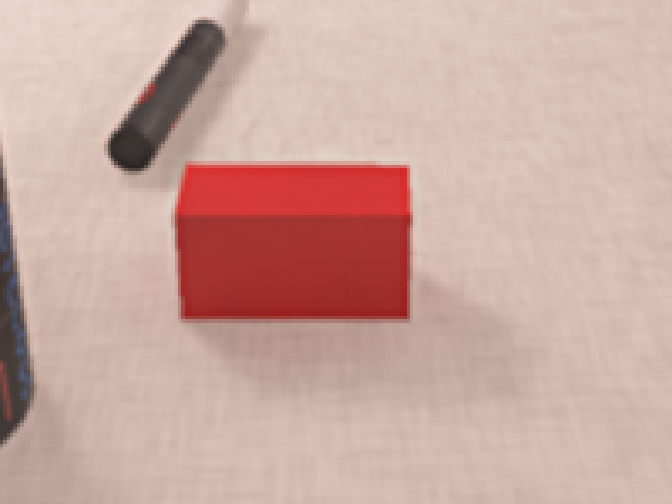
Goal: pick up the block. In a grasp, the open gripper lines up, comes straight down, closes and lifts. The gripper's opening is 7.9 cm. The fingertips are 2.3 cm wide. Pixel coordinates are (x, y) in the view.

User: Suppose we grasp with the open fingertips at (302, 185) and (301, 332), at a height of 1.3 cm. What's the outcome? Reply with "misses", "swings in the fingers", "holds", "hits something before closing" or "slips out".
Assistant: holds
